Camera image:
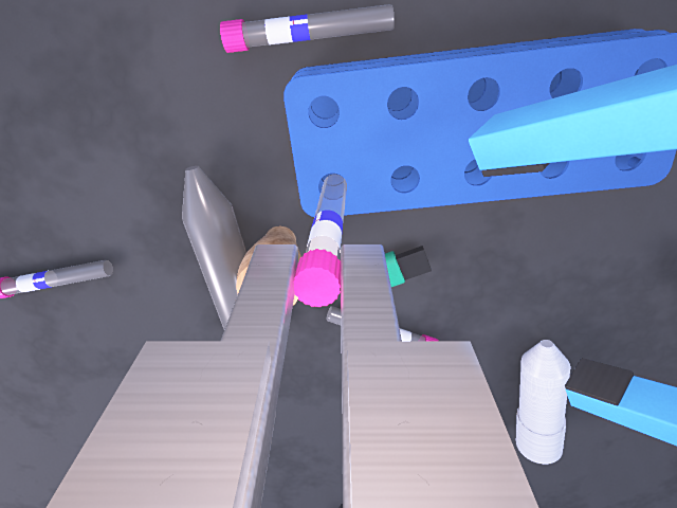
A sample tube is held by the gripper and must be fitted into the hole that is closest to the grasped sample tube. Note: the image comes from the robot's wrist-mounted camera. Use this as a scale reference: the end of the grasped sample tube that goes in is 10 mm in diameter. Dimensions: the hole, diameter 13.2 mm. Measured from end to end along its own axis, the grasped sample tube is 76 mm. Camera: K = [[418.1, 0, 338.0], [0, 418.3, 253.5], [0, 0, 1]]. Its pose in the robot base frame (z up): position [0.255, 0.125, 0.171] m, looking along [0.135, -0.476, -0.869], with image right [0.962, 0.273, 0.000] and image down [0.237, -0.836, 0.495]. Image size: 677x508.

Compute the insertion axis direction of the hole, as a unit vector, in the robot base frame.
[0.00, 0.00, -1.00]
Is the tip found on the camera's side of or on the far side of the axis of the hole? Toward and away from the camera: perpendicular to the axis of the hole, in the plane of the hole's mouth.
Camera's side
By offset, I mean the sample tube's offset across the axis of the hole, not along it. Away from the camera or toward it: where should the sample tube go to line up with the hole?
Away from it
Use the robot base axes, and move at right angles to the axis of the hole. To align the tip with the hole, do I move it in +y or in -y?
-y
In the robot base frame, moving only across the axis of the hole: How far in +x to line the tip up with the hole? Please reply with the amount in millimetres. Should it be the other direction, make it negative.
0.7
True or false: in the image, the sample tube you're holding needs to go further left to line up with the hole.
True
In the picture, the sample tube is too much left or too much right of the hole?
Too much right
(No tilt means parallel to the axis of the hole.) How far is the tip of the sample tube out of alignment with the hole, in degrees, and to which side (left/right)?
3 degrees, right
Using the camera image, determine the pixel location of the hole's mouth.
[332, 186]
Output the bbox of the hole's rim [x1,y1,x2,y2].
[318, 173, 347, 200]
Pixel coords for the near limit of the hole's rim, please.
[333, 173]
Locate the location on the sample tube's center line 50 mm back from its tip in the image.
[324, 241]
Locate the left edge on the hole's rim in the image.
[318, 186]
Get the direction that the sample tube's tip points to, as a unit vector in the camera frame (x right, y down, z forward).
[0.06, -0.50, 0.87]
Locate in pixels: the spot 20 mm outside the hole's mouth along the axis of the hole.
[332, 203]
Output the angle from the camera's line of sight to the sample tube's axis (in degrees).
21°
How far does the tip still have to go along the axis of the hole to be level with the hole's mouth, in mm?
16.6 mm
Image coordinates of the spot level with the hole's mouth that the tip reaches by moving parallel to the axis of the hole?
[335, 172]
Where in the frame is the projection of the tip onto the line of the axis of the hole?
[332, 200]
